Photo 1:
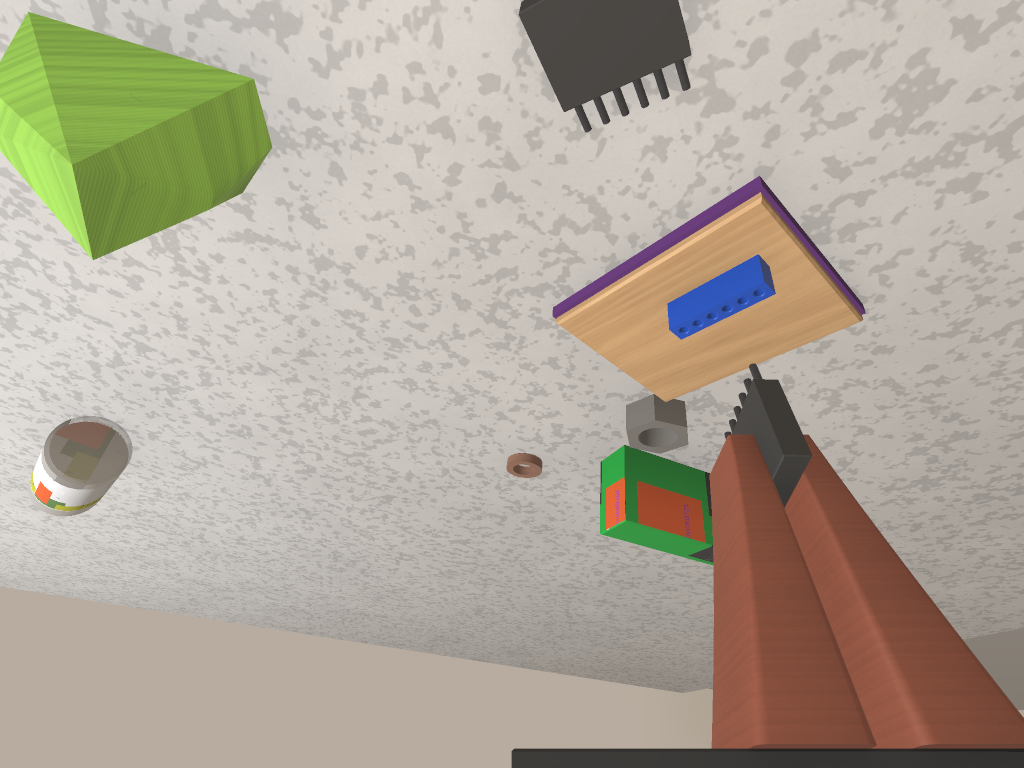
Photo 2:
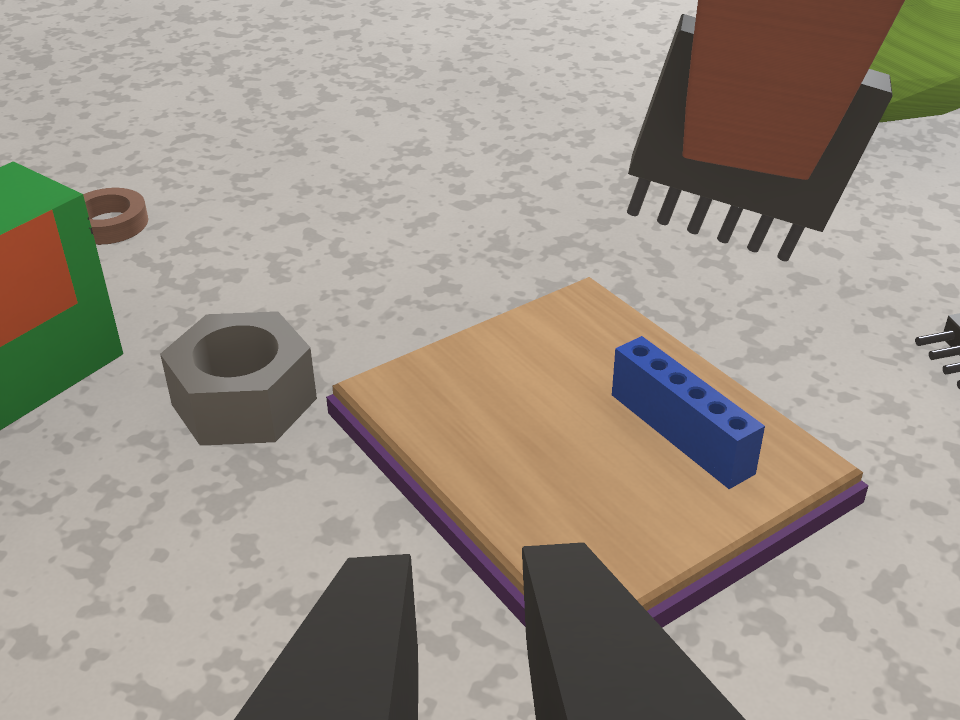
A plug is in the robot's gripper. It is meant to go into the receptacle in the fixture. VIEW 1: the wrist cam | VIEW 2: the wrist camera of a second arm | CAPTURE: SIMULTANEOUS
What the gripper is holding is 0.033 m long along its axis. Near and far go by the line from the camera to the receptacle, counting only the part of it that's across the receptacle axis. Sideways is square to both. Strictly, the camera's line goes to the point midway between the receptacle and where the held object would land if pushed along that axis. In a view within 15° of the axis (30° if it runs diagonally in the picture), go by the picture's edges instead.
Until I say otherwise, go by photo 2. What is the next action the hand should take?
Tilt the plug's back end 13 deg left and 3 deg away from the camera, pivoting on its leading end. Turn it 43 deg clockwise, as seen from its back end. Move the plug 2 mm away from the camera. Then push it straight in.

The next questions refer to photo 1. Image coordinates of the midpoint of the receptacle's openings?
(719, 312)

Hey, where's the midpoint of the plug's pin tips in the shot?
(739, 401)

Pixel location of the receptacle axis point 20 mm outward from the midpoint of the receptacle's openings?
(727, 364)

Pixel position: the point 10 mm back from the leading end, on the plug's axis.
(749, 428)

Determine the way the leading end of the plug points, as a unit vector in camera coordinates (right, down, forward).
[0.05, -0.66, 0.75]

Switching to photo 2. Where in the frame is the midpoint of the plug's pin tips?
(707, 235)

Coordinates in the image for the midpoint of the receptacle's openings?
(687, 385)

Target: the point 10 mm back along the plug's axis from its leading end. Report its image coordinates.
(729, 184)

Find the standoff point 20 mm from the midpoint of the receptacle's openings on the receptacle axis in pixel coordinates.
(698, 294)

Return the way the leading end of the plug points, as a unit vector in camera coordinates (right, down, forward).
[-0.20, 0.71, 0.67]

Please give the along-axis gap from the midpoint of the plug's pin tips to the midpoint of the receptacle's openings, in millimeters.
33 mm

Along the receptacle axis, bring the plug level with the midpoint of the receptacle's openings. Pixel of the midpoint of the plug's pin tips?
(687, 391)

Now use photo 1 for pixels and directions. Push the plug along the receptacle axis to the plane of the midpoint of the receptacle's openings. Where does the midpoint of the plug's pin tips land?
(725, 312)

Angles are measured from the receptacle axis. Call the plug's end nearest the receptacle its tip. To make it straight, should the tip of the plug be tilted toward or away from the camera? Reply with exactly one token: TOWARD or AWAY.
TOWARD

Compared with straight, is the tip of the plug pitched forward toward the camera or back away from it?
The tip is pitched back away from the camera.

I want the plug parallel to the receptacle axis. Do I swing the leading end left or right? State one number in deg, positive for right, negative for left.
7
